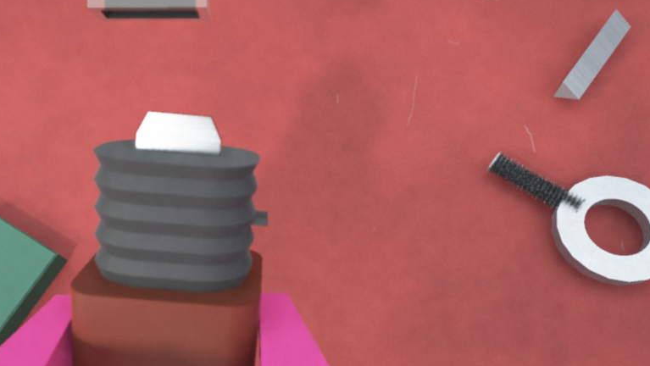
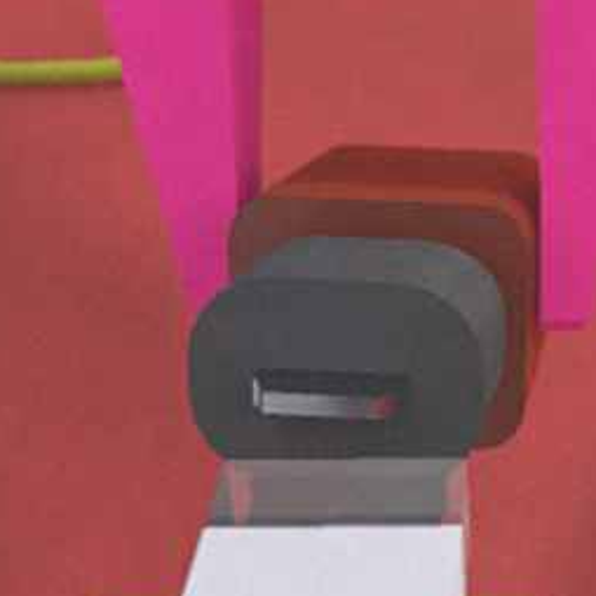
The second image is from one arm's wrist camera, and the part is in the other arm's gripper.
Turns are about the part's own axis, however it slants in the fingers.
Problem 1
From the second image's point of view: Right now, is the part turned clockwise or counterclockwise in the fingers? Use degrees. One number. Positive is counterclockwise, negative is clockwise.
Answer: -2
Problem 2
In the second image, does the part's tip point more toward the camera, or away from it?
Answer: Toward
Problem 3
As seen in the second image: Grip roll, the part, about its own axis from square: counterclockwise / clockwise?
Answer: Clockwise
